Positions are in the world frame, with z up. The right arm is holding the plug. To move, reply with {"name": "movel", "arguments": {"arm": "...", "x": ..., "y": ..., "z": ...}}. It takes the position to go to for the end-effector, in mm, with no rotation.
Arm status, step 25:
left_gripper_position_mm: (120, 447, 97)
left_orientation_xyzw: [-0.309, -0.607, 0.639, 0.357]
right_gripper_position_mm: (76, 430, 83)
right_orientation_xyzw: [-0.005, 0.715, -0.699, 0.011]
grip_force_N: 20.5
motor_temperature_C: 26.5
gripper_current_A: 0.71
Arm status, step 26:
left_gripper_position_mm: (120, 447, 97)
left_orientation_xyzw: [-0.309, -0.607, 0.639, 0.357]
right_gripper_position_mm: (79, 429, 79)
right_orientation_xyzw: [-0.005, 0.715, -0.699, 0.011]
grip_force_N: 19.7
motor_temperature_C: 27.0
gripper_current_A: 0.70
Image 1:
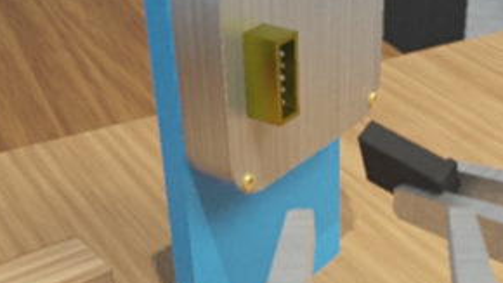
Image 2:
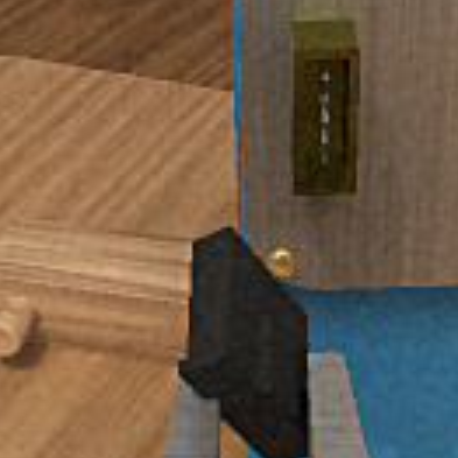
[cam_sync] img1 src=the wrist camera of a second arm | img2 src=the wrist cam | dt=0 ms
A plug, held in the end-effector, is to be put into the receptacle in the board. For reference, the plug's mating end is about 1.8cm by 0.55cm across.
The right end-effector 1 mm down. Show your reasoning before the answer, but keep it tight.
Now at (79, 429, 79)
Move by (0, 0, -1)
x: 79 + 0 = 79
y: 429 + 0 = 429
z: 79 - 1 = 78
Final answer: {"name": "movel", "arguments": {"arm": "right", "x": 79, "y": 429, "z": 78}}
